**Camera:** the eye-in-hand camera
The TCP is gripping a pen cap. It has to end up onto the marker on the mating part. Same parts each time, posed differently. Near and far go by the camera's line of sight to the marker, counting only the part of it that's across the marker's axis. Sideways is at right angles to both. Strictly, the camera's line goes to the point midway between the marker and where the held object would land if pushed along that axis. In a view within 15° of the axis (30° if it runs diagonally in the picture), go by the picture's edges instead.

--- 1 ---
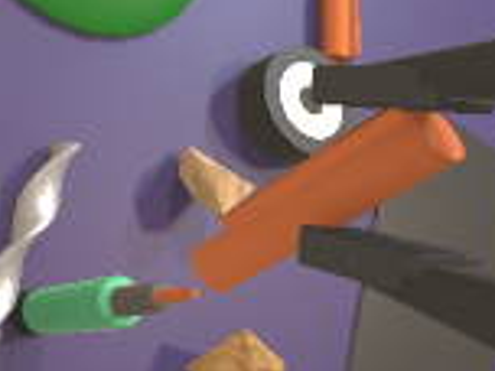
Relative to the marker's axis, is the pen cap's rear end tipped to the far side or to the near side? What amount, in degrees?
11.1 degrees to the far side

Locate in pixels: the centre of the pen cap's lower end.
(211, 269)

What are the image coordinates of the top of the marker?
(194, 292)

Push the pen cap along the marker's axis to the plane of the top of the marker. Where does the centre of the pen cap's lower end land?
(188, 273)

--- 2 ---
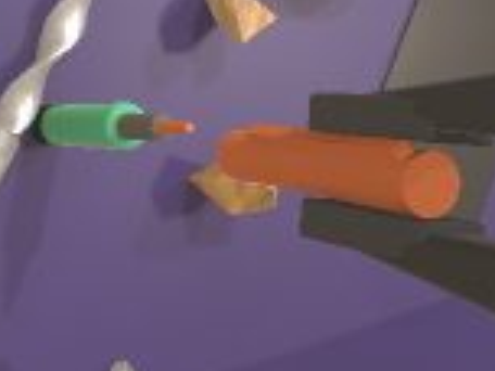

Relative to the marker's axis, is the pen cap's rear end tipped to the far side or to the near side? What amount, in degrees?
5.6 degrees to the near side

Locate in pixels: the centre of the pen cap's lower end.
(237, 154)

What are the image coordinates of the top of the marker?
(189, 127)

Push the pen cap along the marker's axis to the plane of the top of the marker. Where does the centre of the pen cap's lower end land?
(190, 151)

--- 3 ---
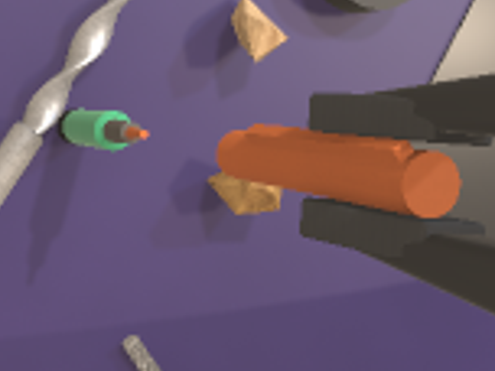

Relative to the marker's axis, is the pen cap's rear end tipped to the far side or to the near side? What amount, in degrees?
6.7 degrees to the far side

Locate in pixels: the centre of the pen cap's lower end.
(237, 154)

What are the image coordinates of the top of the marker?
(144, 134)

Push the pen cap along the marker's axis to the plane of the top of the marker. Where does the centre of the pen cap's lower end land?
(145, 141)

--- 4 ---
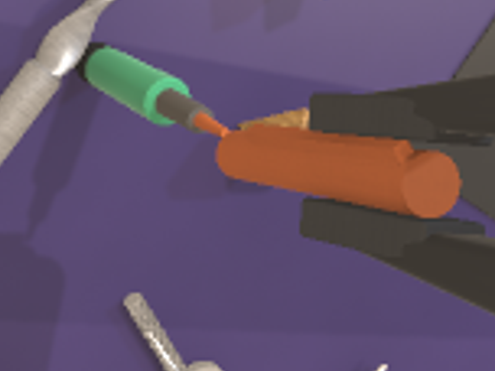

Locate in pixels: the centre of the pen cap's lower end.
(237, 154)

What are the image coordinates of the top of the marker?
(225, 133)

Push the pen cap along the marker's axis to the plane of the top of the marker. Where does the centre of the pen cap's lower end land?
(222, 145)

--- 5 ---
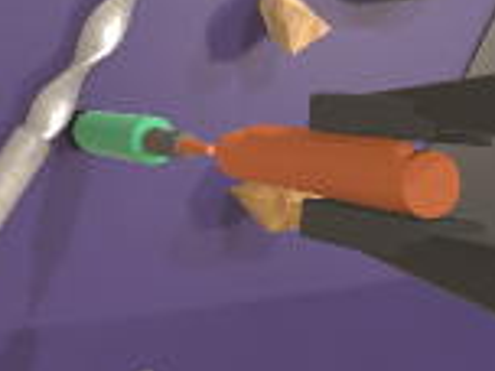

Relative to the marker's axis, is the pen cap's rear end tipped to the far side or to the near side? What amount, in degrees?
0.0 degrees

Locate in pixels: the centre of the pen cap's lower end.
(237, 154)

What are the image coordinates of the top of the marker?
(210, 149)

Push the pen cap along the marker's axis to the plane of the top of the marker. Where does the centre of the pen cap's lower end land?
(210, 149)

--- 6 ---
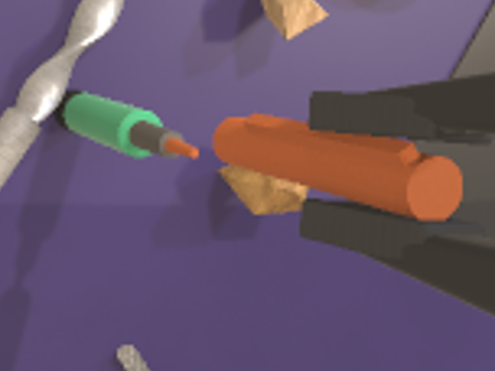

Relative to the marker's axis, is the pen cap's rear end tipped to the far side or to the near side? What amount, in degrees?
1.8 degrees to the far side

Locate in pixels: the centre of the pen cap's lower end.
(233, 140)

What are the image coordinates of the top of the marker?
(194, 153)

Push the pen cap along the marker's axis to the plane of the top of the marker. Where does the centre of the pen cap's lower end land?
(205, 131)
